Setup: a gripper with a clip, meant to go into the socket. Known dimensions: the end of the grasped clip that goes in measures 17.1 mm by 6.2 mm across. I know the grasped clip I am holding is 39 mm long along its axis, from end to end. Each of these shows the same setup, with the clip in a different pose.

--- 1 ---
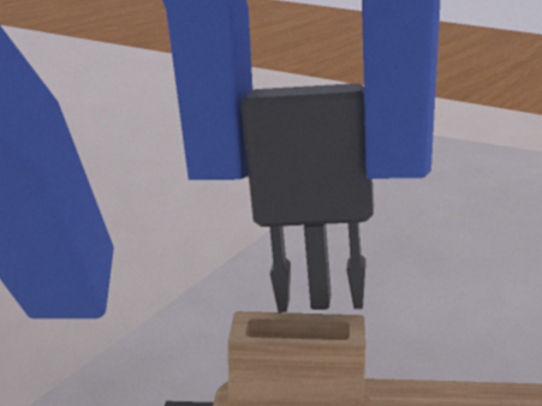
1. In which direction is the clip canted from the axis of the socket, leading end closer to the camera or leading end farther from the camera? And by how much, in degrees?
3 degrees closer
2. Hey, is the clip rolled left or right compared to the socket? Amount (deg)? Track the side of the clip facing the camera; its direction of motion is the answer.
3 degrees left
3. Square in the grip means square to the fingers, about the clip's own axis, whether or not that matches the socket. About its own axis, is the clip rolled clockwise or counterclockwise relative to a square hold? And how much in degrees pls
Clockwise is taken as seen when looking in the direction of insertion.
9 degrees counterclockwise
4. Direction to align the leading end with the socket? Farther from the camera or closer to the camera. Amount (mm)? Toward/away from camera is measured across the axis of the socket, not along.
8 mm closer
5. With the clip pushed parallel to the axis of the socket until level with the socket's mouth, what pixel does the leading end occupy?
[321, 309]

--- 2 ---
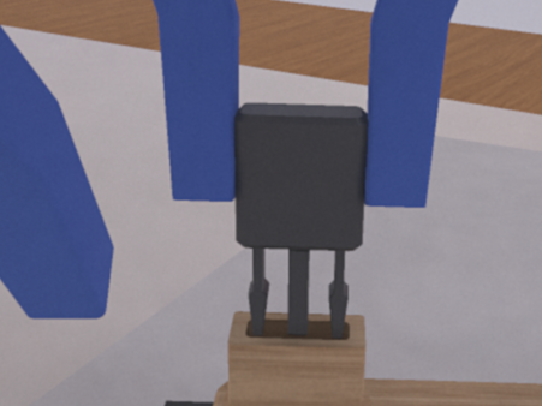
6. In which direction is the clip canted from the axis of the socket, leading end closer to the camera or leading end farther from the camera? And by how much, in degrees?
0 degrees
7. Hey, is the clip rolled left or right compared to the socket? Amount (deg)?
0 degrees
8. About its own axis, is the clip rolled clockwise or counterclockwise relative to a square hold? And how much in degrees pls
0 degrees
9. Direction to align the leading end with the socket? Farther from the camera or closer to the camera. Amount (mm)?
0 mm
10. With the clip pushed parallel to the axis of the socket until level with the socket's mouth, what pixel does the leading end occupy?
[298, 329]

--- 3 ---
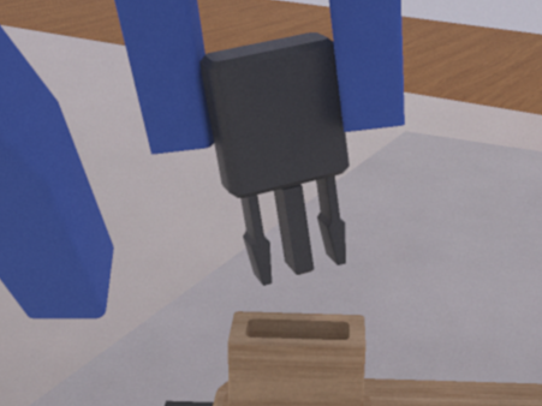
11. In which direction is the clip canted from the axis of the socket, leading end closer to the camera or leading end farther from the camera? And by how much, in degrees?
1 degree farther
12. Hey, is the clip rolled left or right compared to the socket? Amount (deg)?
21 degrees right
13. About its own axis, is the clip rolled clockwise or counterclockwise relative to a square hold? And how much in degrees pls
21 degrees counterclockwise
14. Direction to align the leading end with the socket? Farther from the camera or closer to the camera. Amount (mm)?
4 mm closer
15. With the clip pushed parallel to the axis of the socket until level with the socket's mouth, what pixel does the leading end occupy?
[298, 318]

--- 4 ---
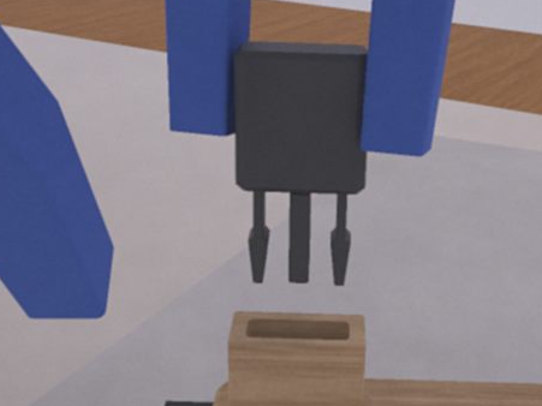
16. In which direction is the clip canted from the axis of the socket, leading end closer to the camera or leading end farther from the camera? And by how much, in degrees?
0 degrees
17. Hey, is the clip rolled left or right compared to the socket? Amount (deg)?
0 degrees
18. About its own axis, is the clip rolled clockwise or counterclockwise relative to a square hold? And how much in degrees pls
14 degrees counterclockwise
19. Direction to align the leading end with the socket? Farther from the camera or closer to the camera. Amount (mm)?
0 mm
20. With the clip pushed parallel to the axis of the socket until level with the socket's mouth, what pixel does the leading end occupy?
[298, 328]

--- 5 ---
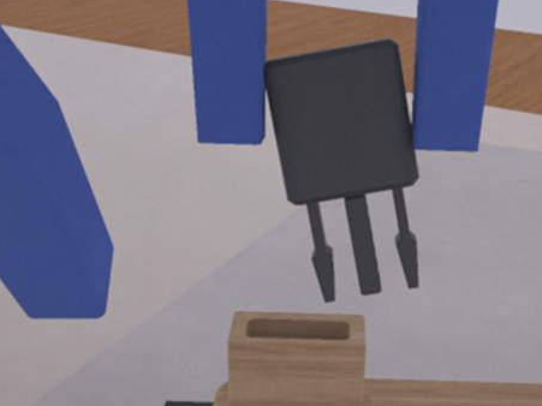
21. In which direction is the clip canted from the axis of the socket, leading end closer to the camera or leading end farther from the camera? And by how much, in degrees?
10 degrees closer
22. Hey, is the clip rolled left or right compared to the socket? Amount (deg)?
0 degrees
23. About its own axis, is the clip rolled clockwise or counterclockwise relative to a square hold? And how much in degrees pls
1 degree clockwise
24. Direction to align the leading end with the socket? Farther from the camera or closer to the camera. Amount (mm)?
7 mm farther
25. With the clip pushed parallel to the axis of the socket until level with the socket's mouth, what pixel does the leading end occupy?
[368, 352]

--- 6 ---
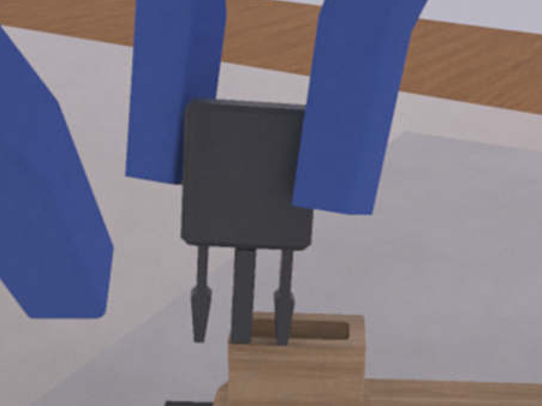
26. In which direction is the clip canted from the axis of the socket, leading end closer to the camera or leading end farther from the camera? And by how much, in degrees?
9 degrees closer
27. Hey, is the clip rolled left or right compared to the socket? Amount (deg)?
6 degrees right
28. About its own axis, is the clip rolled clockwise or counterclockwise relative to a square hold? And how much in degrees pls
31 degrees counterclockwise
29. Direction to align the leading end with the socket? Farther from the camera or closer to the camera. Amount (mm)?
6 mm farther
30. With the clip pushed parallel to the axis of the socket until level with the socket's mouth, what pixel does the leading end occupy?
[240, 346]

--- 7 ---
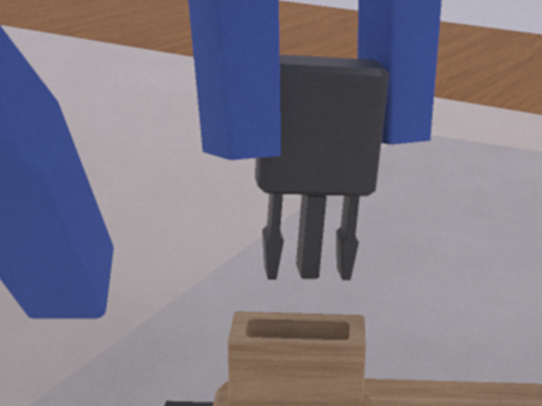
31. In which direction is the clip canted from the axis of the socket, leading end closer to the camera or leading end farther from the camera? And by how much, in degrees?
1 degree closer
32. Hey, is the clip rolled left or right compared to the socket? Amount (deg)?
11 degrees right
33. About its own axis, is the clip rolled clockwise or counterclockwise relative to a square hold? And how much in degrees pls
22 degrees clockwise
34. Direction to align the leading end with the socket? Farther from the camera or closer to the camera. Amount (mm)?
12 mm closer
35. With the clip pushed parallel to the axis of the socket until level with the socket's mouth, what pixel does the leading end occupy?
[306, 298]

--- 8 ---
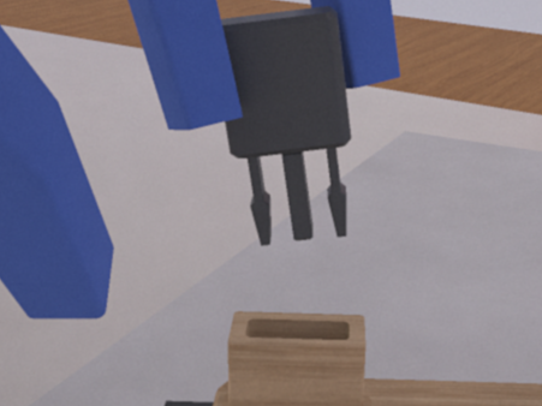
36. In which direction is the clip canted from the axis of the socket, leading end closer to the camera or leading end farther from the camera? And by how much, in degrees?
1 degree closer
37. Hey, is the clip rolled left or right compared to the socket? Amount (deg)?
1 degree right
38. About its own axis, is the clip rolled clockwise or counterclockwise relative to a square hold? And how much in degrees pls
30 degrees clockwise
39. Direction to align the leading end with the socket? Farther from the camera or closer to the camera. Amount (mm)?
12 mm closer
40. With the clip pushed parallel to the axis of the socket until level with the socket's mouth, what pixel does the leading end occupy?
[302, 299]
